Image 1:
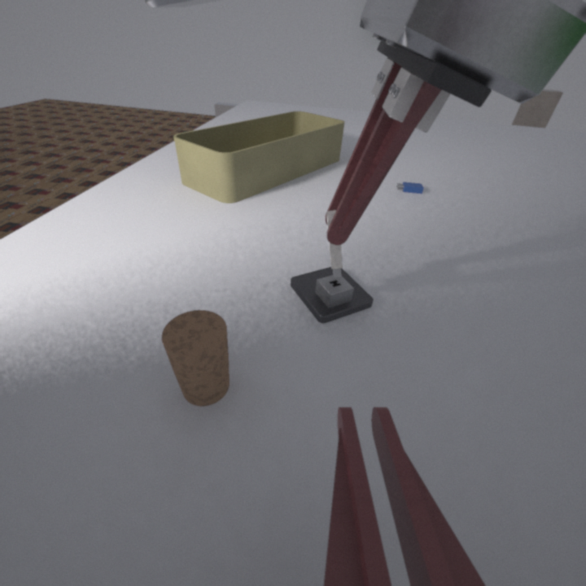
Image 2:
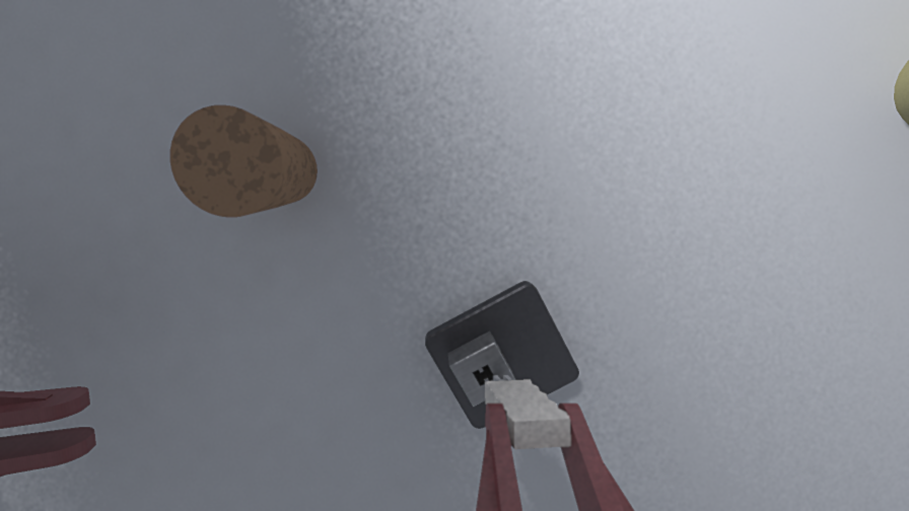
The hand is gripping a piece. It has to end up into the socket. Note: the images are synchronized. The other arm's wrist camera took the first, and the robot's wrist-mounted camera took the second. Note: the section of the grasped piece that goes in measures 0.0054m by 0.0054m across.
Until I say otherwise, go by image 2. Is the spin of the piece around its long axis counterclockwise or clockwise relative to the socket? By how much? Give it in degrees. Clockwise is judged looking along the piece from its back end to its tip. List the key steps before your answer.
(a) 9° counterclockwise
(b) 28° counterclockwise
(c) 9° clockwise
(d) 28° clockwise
Across its tip, its midline runs from (493, 382) to (507, 382)
Matched to the socket, that would run from (494, 386) to (506, 378)
So it's rolled about 28° clockwise
Final answer: d

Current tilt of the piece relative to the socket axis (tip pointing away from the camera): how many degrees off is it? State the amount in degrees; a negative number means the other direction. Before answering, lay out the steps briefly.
Tip at (500, 382)
30 mm back along its center line: (524, 411)
If it were straight, that would be at (518, 431)
The difference has a component of 15.6 px toward the camera
At about 3.12 px/mm, that's 15.6 / 3.12 = 5.0 mm
Its back end leans asin(5.0 / 30) = 10° that way, so its tip points away from the camera
Final answer: 10

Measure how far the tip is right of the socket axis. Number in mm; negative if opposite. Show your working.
Tip at (500, 382), socket at (484, 375)
Gap along the axis ≈ 2.7 mm
Pushed straight in, it lands at (499, 379)
Its miss has a component of 13.3 px right
Scale that way ≈ 2.71 px/mm
Offset = 13.3 / 2.71 = 4.9 mm
Final answer: 4.9

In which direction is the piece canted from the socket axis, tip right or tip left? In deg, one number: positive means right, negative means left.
-6

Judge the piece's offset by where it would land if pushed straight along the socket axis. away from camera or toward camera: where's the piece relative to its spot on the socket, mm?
away from camera, 3.2 mm
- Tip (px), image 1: (337, 275)
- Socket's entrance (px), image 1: (335, 283)
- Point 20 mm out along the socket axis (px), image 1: (339, 259)
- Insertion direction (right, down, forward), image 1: [-0.05, 0.77, 0.64]
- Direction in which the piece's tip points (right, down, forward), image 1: [0.14, 0.80, 0.59]
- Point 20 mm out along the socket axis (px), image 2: (492, 404)
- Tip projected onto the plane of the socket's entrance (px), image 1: (336, 278)

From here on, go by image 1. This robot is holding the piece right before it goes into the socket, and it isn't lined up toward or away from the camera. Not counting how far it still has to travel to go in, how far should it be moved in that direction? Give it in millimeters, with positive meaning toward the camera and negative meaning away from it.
+5.8 mm

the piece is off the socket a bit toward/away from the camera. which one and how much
away, 5.8 mm
